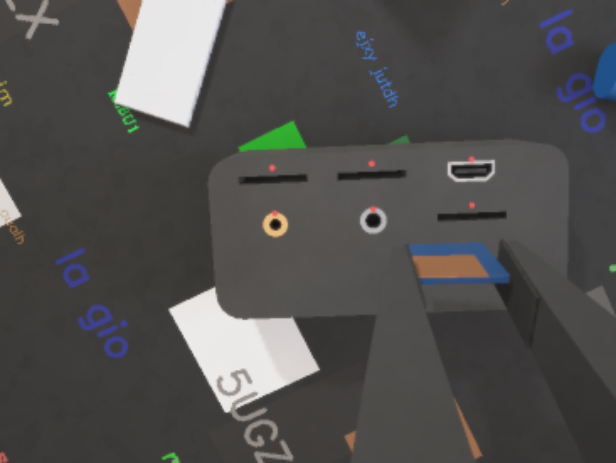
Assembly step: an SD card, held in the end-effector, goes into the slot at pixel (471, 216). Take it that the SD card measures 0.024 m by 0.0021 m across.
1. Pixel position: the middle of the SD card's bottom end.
(443, 246)

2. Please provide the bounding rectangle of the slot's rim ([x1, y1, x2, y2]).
[437, 211, 506, 221]

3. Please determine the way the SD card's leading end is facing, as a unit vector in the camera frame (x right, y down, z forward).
[0.10, -0.12, 0.99]

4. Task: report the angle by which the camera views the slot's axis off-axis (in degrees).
20.7°

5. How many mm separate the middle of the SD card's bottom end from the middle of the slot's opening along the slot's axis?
18 mm

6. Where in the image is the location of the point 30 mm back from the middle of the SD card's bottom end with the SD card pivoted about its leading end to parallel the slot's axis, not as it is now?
(471, 278)

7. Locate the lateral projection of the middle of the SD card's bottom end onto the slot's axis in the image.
(489, 228)

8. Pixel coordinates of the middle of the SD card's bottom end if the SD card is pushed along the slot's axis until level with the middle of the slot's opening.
(431, 232)

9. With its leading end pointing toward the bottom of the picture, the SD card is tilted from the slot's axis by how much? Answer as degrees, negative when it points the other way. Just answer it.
0.1

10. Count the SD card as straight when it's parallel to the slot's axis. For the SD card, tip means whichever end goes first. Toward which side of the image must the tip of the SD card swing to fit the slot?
Left

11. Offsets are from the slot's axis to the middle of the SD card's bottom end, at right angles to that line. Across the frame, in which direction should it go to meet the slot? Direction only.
right

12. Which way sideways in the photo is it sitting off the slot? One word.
left

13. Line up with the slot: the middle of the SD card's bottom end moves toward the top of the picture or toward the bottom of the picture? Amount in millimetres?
up, 6 mm
